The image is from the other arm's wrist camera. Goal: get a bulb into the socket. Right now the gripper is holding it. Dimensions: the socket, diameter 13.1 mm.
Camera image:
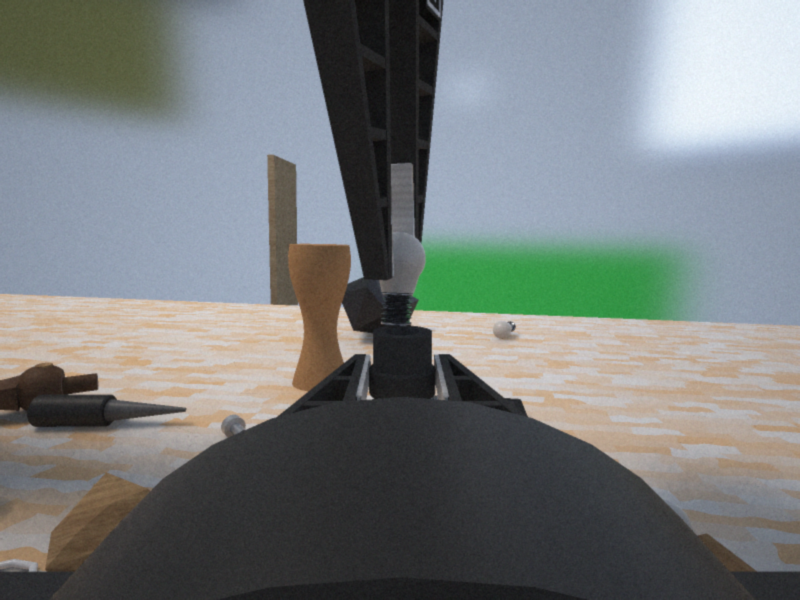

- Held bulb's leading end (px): (396, 324)
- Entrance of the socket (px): (402, 331)
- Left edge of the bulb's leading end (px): (380, 323)
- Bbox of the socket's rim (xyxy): [384, 327, 420, 335]
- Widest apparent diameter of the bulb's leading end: 31 px
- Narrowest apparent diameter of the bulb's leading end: 3 px
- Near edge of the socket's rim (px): (402, 335)
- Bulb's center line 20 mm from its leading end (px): (398, 271)
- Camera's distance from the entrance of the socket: 16.0 cm
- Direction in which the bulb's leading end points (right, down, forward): [-0.05, 1.00, 0.02]
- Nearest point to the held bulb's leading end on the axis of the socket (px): (402, 326)
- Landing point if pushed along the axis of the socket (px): (396, 329)

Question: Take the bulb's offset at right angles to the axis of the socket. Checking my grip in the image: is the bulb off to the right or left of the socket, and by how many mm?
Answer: Left, 2.3 mm

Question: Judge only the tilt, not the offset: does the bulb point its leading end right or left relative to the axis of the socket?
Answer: Left

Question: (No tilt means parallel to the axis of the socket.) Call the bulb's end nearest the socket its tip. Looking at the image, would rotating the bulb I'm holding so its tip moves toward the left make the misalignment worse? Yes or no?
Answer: Yes

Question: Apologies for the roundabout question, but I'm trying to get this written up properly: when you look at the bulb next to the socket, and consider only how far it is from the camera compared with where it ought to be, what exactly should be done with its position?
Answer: Move it closer to the camera

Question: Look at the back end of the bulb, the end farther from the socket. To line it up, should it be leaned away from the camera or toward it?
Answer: Toward it

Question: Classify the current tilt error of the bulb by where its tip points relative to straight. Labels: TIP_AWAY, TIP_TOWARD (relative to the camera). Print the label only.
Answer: TIP_TOWARD
